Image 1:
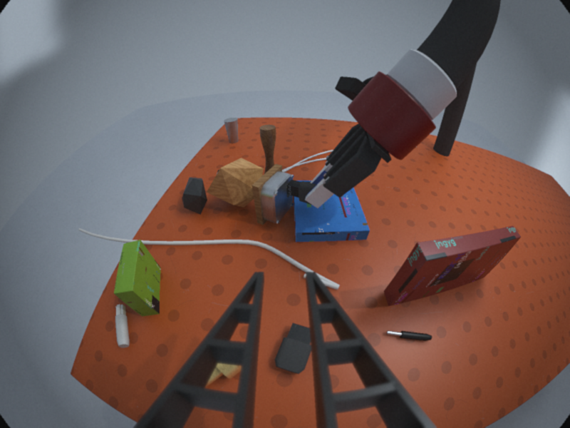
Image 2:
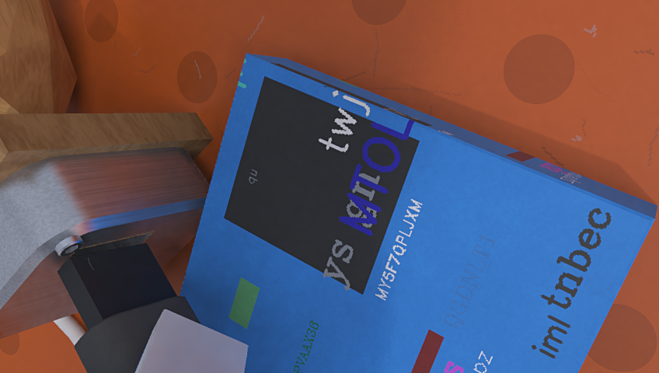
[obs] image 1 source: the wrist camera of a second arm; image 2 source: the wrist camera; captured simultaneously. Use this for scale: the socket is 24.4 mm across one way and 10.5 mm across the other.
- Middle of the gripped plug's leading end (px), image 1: (290, 188)
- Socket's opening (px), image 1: (288, 190)
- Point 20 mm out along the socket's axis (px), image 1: (301, 194)
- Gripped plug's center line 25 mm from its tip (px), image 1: (306, 192)
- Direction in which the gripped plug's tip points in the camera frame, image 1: [-0.87, -0.29, 0.39]
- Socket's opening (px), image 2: (106, 252)
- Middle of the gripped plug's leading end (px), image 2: (100, 260)
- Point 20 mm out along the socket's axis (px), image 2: (146, 318)
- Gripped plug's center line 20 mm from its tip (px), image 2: (138, 329)
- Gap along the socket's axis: 2.0 mm
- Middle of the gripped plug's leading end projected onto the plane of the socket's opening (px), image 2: (95, 253)
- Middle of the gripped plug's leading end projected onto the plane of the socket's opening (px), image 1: (288, 187)
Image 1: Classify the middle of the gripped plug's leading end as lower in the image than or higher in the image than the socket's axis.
Higher
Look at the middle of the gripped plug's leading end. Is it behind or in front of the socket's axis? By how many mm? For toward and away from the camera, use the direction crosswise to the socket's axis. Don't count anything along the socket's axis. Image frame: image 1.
In front, 1.9 mm
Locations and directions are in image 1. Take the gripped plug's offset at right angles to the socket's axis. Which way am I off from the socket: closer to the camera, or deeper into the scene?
Closer to the camera.
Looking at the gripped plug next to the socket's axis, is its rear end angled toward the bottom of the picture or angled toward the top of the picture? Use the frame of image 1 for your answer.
Up
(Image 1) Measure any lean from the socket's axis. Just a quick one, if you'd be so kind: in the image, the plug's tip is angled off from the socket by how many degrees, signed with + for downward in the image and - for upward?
+2.2°
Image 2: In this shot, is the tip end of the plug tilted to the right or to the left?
It's tilted to the right.
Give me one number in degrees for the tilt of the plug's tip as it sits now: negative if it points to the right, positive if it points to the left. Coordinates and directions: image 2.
-2.0°
